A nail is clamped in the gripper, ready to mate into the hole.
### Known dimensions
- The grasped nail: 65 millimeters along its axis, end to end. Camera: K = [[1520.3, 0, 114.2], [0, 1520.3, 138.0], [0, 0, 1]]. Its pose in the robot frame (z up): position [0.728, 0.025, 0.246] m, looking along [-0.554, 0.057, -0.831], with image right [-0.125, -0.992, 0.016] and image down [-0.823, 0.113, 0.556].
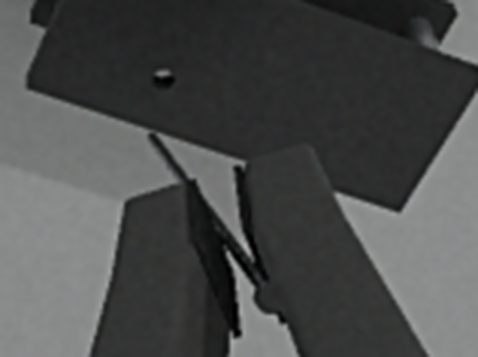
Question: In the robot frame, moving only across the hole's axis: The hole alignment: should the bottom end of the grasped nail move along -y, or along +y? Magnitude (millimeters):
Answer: 3.5 mm -y
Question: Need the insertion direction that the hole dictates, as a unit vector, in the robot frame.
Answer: [0.00, 0.00, -1.00]
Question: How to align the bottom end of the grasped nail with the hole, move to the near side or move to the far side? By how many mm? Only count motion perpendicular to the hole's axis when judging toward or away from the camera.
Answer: 5.2 mm to the near side
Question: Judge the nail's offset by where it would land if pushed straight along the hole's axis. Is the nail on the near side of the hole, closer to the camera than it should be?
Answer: No
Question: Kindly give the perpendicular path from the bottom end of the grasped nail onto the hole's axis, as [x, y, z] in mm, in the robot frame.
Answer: [5.0, -3.5, 0.0]
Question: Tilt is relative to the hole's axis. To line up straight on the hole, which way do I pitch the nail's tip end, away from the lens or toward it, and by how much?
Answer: Toward the lens, 13.1°
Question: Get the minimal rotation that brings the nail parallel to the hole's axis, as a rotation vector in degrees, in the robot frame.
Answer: [-14, -12, 0]
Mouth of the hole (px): (163, 80)
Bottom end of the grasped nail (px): (148, 132)
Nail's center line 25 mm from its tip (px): (188, 186)
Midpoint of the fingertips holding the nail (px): (233, 219)
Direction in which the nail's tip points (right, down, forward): [-0.22, -0.33, 0.92]
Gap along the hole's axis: 7.8 mm
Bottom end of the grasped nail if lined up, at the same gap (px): (165, 105)
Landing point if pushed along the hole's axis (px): (146, 107)
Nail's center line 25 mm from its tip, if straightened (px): (153, 223)
